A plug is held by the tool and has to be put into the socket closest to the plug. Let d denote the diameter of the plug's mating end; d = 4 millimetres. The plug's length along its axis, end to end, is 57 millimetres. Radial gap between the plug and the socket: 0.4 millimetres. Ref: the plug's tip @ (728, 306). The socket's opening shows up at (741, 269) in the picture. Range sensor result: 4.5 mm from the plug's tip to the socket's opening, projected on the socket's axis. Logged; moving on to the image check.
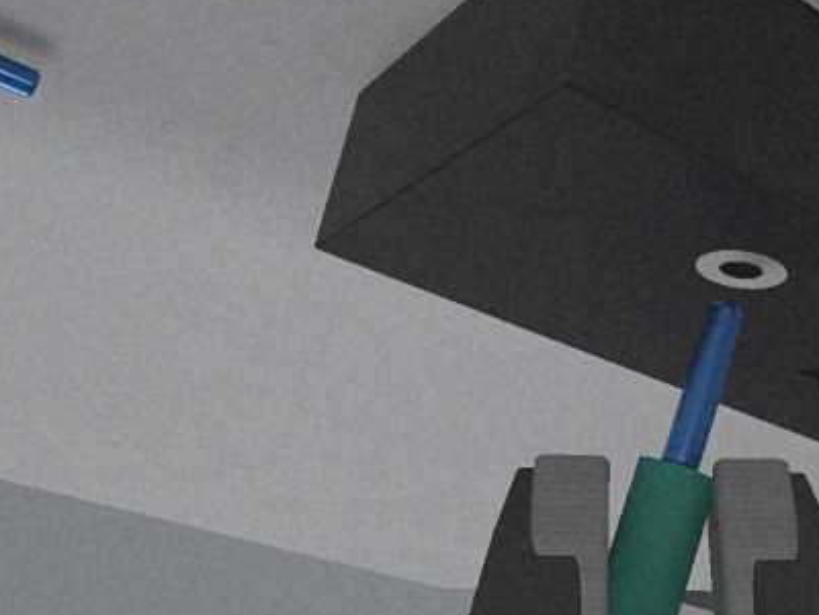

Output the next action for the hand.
Swing the plug's tail end 10 degrees right and 6 degrees towards the camera, pivoting on its tip. Shift the plug 0.9 mm right. Then slide it straight in.
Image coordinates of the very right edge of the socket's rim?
(763, 272)
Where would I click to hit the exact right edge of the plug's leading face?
(741, 310)
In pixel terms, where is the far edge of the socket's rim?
(739, 278)
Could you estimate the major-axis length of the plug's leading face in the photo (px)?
26
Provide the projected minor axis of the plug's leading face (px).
7
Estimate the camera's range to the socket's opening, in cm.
12.1 cm
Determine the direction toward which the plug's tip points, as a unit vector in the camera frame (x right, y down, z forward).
[0.31, -0.91, 0.27]
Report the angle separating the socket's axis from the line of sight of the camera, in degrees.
66
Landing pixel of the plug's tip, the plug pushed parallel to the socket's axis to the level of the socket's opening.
(733, 267)
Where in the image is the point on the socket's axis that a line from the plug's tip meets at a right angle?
(736, 308)
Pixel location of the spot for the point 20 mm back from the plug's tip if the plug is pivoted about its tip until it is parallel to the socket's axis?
(704, 492)
